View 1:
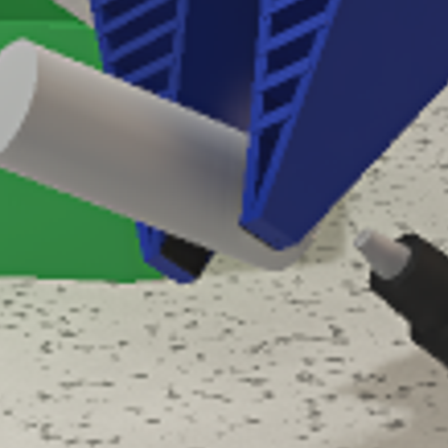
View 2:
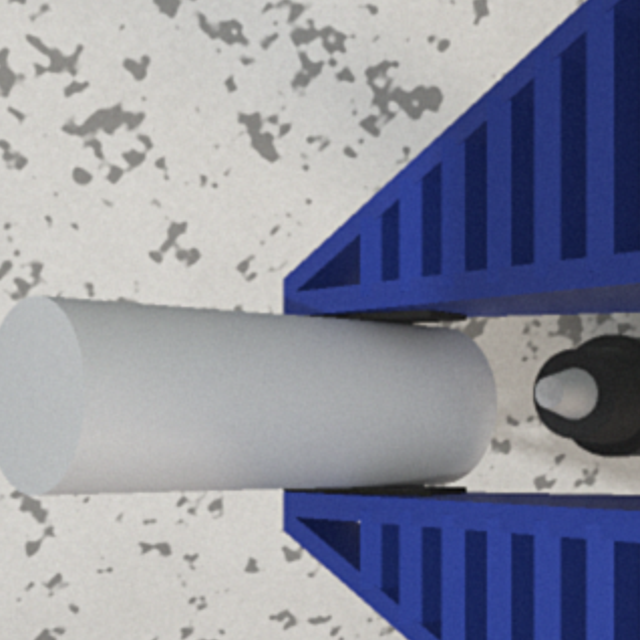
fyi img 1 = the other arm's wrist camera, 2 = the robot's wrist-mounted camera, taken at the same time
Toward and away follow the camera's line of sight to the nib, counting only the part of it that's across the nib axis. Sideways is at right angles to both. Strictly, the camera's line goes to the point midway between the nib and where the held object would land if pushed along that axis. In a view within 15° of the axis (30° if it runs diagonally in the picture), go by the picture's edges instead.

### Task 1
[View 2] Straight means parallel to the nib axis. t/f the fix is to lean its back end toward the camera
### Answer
true
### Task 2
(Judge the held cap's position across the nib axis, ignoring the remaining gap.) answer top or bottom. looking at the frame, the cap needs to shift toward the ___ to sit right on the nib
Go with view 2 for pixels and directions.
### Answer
top
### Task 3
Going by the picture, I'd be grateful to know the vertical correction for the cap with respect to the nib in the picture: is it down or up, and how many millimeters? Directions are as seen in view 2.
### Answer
Up, 1.6 mm
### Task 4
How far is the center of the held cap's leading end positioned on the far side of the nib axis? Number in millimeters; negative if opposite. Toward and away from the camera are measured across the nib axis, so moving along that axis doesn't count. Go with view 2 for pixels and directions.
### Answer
5.1
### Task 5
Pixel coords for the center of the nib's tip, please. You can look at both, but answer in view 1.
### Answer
(362, 237)
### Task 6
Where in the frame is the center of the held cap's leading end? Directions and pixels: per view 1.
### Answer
(289, 216)
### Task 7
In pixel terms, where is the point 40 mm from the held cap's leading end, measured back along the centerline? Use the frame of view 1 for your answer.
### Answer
(3, 100)
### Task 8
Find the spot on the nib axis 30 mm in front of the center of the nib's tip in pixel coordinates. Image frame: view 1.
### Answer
(180, 94)
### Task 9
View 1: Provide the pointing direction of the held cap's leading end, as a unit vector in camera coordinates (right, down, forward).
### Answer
[0.84, 0.31, 0.44]
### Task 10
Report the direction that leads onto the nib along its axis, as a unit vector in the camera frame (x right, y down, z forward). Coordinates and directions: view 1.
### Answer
[0.77, 0.55, 0.33]
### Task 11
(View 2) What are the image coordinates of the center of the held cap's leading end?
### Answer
(442, 405)
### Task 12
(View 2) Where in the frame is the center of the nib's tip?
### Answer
(549, 392)
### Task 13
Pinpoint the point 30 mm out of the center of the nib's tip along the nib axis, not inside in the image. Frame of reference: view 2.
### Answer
(379, 383)
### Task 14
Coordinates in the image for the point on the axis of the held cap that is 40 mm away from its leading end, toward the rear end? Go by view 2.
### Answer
(35, 395)
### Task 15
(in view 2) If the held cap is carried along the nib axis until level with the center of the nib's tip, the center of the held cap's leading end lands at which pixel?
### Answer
(500, 407)
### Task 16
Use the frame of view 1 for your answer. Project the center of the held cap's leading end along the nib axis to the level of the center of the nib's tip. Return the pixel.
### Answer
(357, 269)
